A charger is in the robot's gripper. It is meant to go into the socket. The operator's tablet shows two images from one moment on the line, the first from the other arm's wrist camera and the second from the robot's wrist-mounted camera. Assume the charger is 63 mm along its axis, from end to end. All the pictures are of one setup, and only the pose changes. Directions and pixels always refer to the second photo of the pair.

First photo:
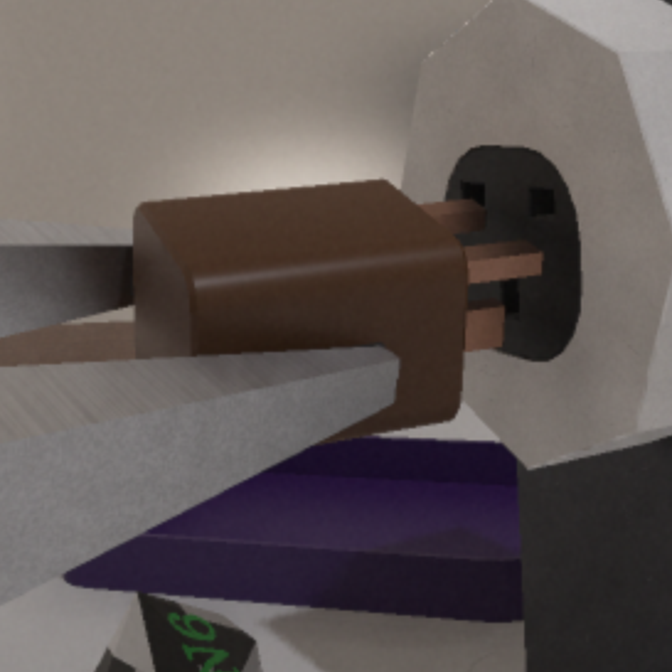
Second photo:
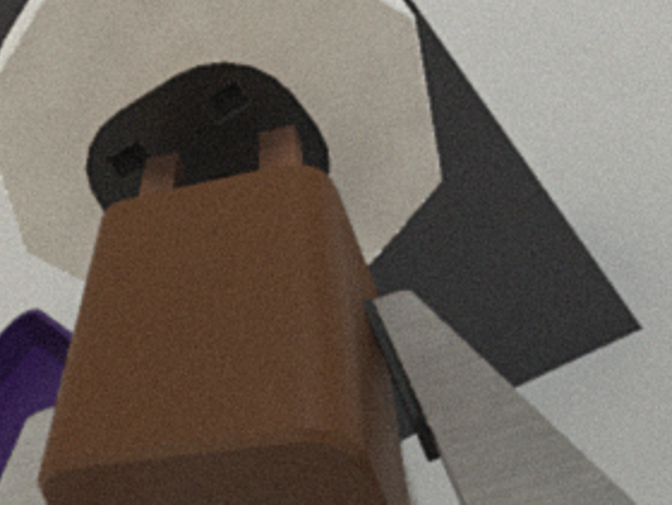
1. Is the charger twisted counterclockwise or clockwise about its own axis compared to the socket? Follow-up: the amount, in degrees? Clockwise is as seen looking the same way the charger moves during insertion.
15° clockwise
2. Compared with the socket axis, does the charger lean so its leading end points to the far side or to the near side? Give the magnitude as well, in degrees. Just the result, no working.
5° to the near side
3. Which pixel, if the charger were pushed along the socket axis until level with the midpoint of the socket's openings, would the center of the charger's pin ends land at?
(237, 178)

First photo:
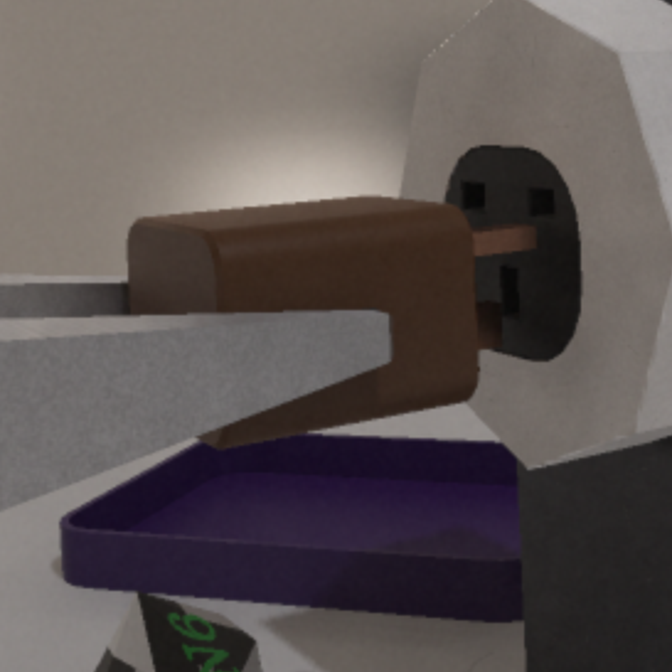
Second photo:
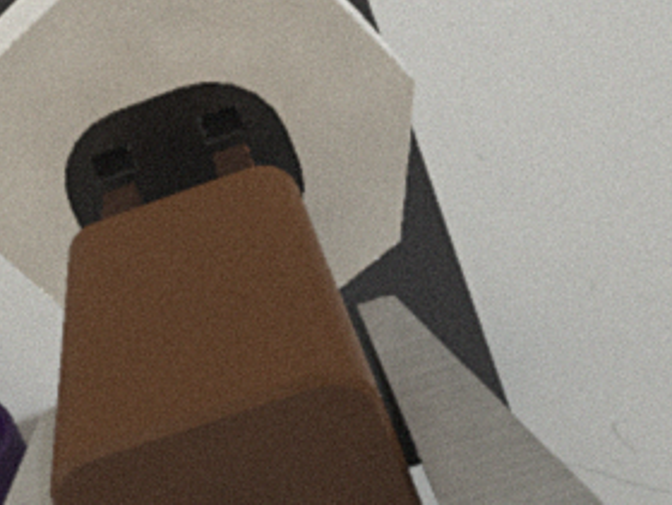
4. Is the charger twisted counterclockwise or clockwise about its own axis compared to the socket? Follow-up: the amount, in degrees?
0°
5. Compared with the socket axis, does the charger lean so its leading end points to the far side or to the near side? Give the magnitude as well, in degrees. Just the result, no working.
0°
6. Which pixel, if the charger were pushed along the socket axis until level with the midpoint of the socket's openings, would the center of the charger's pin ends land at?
(193, 209)

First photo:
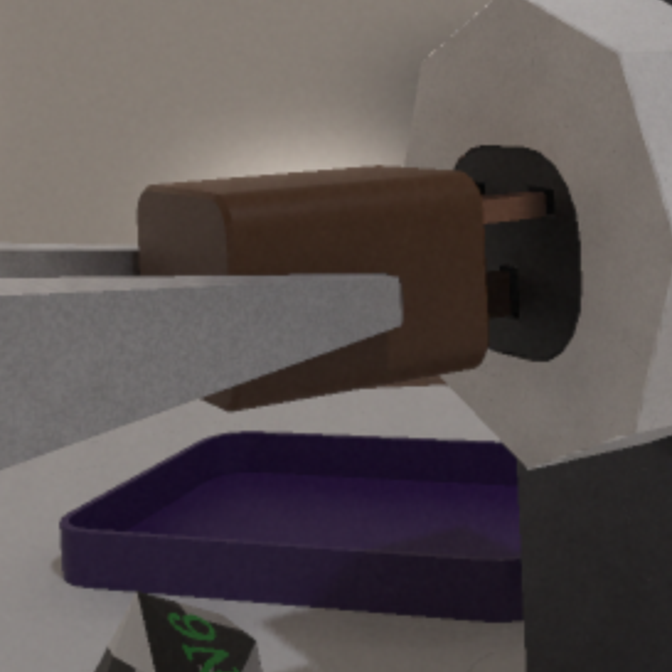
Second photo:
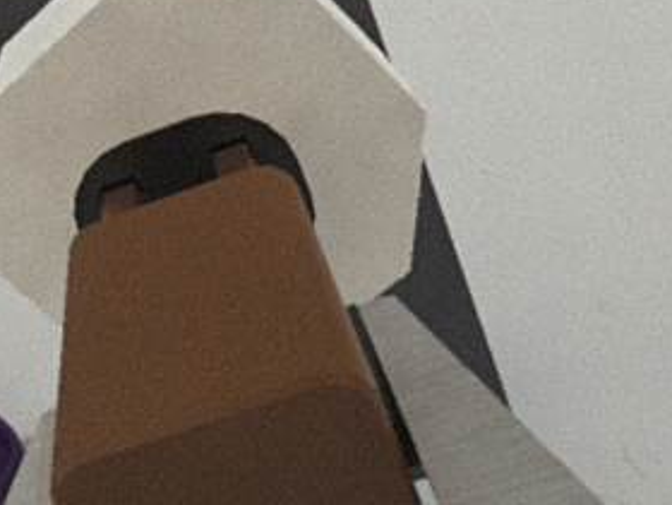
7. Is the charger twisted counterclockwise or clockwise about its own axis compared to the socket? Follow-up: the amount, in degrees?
0°
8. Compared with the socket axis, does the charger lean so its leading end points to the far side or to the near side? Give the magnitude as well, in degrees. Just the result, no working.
0°
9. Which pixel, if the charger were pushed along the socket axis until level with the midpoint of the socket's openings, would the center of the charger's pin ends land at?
(194, 215)

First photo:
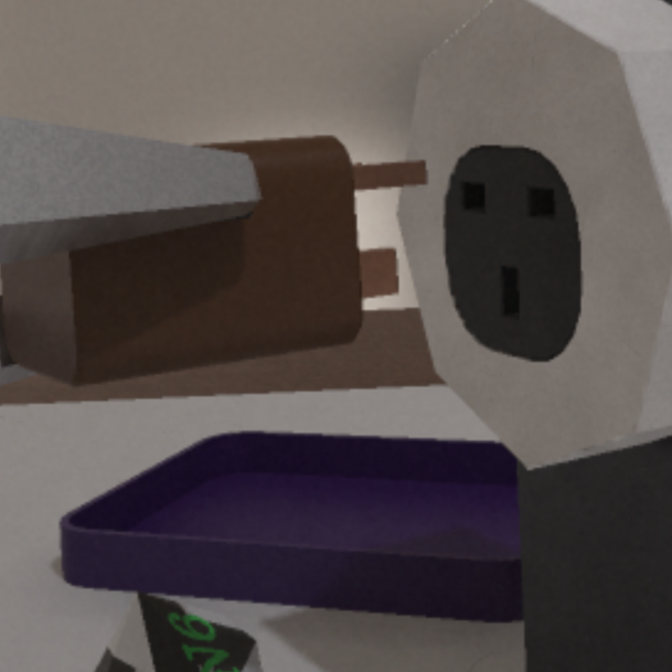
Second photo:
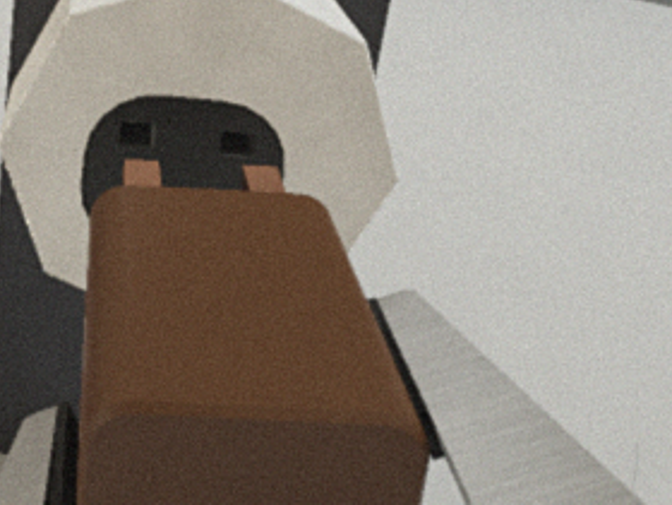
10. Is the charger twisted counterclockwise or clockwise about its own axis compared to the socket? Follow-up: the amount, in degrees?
3° counterclockwise
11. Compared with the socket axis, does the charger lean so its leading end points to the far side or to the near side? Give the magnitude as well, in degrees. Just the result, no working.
0°
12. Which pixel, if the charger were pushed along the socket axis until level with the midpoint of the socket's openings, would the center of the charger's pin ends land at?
(185, 150)
